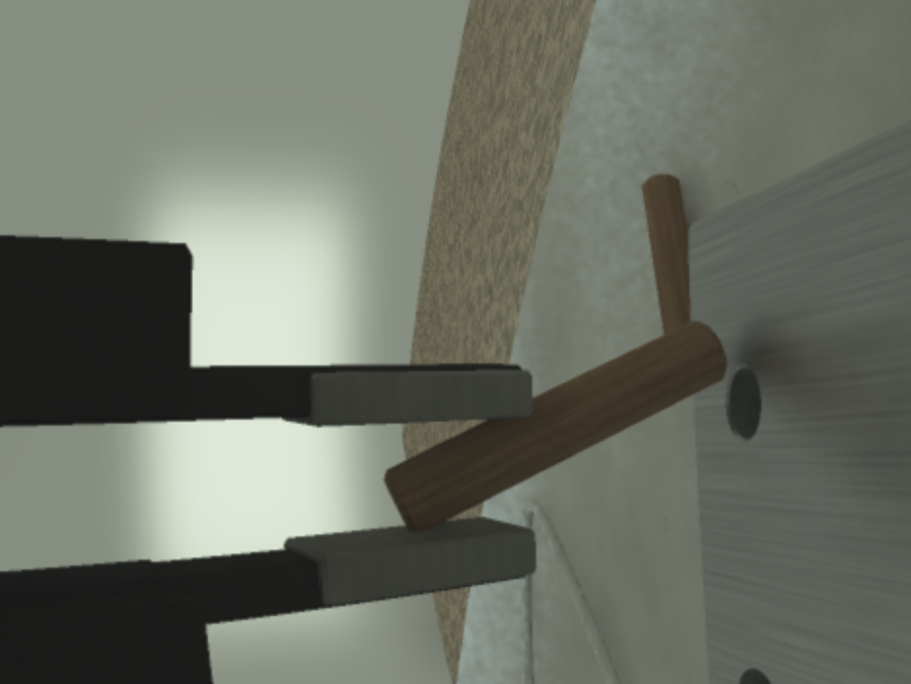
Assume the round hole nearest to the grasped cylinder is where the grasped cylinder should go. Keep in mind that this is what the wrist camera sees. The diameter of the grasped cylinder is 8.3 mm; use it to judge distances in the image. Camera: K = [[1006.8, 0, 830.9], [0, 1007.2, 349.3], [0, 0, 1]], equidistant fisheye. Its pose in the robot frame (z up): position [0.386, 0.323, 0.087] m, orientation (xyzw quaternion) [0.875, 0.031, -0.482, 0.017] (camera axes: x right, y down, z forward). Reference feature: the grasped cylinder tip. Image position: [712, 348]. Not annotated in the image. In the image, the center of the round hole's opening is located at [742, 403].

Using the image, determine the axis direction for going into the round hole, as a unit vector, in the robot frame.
[0.00, 0.00, -1.00]

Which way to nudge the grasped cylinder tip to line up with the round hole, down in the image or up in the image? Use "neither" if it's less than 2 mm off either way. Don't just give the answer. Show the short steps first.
Leading end at [712, 348], round hole at [742, 403]
Gap along the axis ≈ 2.8 mm
Pushed straight in, it lands at [732, 348]
Its miss has a component of 55.3 px up in the image
Scale that way ≈ 7.89 px/mm
Offset = 55.3 / 7.89 = 7.0 mm
Answer: Down

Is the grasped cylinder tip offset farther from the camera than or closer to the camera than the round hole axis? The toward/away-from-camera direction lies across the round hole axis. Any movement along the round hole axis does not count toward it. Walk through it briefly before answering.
Leading end at [712, 348], round hole at [742, 403]
Gap along the axis ≈ 2.8 mm
Pushed straight in, it lands at [732, 348]
Its miss has a component of 10.0 px farther from the camera
Scale that way ≈ 3.57 px/mm
Offset = 10.0 / 3.57 = 2.8 mm
Answer: Farther

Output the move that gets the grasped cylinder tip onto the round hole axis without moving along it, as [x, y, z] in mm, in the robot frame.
[3.5, -6.7, 0.0]

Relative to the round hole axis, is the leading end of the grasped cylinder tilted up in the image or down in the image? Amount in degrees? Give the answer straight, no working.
24 degrees up

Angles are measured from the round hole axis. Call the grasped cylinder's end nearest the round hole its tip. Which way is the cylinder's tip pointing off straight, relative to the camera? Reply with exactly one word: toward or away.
toward

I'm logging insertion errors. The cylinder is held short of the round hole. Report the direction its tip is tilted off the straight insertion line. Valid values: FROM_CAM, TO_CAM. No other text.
TO_CAM

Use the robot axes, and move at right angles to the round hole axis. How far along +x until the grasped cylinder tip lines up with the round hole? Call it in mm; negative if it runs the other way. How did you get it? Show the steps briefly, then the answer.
Move down in the image ≈ 7.0 mm, along [0.10, -0.99, 0.00]
Move farther from the camera ≈ -2.8 mm, along [-0.99, -0.10, 0.00]
x: 7.0 × 0.1 + -2.8 × -0.99 = 3.5 mm
Answer: 3.5
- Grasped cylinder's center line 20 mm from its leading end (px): [574, 416]
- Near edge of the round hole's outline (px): [759, 403]
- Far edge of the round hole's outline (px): [726, 402]
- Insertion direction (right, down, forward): [0.84, 0.00, 0.53]
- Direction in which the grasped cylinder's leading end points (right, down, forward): [0.78, -0.41, 0.47]
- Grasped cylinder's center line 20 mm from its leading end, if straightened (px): [561, 347]
